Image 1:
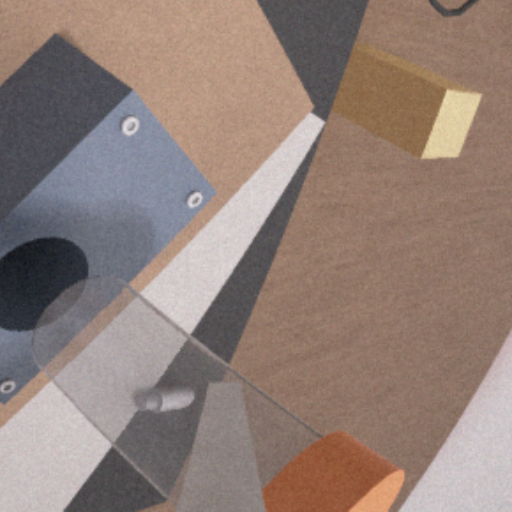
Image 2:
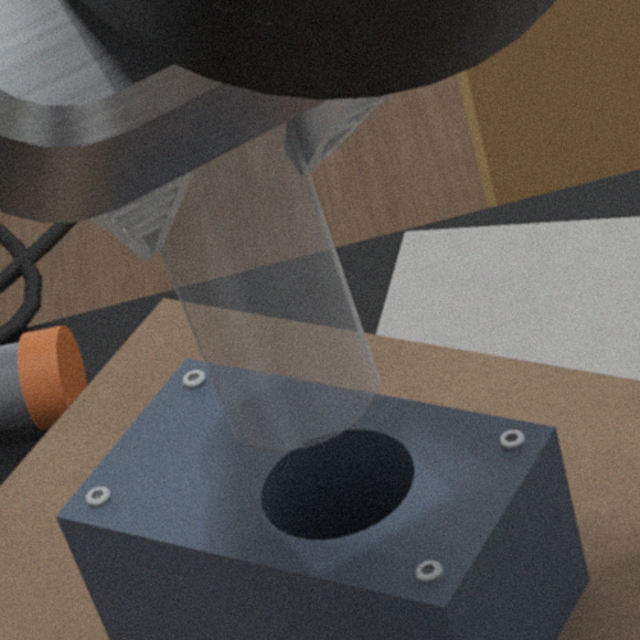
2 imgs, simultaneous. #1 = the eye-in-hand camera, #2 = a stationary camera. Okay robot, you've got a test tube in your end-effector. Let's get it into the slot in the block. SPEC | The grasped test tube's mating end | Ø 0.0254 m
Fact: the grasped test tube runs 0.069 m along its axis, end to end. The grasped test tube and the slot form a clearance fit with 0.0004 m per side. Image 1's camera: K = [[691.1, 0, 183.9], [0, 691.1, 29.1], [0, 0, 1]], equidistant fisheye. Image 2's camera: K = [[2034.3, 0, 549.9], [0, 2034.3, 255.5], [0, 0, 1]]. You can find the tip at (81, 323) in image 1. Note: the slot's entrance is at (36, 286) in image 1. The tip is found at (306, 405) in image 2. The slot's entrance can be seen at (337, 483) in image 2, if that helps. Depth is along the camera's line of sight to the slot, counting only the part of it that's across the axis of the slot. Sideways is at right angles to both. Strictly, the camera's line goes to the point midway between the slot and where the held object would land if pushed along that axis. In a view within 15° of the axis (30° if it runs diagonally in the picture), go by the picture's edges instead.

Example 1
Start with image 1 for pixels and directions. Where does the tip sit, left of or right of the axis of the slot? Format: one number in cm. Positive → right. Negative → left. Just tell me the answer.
+0.28

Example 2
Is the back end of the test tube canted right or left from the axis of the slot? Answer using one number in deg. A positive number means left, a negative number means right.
-6

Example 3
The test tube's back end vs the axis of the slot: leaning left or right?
Right
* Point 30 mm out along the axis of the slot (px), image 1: (104, 375)
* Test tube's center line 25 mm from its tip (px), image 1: (159, 396)
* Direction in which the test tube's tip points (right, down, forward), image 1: [-0.66, -0.28, 0.70]
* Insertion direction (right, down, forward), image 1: [-0.58, -0.31, 0.76]
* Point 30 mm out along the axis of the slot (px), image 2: (294, 347)
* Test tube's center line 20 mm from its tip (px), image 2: (269, 306)
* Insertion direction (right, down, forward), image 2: [0.16, 0.78, 0.60]
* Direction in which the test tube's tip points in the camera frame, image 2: [0.23, 0.82, 0.52]
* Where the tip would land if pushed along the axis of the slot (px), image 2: (328, 474)
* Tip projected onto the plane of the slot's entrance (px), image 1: (48, 280)
